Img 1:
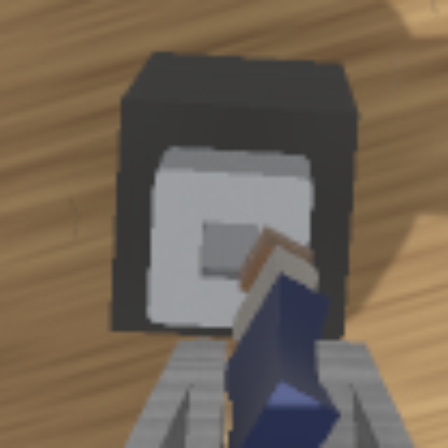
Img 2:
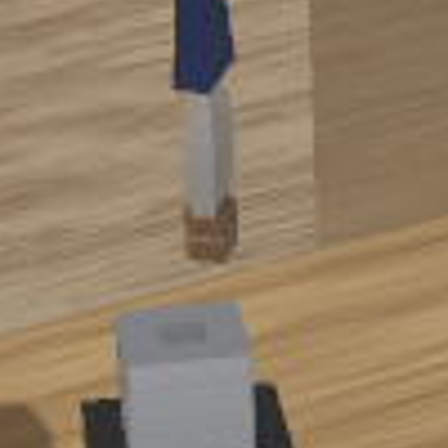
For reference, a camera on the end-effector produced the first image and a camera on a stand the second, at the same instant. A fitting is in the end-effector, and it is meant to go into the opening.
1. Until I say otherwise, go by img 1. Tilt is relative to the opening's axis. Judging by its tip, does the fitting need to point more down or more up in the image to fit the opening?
down
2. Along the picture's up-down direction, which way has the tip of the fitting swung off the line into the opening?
Upward
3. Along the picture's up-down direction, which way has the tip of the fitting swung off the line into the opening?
Upward
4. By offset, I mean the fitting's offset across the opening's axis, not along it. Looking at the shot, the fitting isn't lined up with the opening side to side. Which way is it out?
Right
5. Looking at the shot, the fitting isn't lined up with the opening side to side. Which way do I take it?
Left
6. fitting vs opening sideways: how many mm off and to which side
5 mm, right
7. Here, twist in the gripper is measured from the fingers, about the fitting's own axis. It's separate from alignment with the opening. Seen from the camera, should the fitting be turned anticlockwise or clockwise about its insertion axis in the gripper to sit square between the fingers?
Anticlockwise
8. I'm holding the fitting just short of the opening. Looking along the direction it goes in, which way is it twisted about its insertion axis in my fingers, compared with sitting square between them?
Clockwise
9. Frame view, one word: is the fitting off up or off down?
up
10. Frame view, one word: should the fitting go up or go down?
down
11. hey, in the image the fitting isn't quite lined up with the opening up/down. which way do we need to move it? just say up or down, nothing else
down
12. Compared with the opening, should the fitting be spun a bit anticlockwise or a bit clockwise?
anticlockwise
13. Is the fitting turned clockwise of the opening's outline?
Yes.
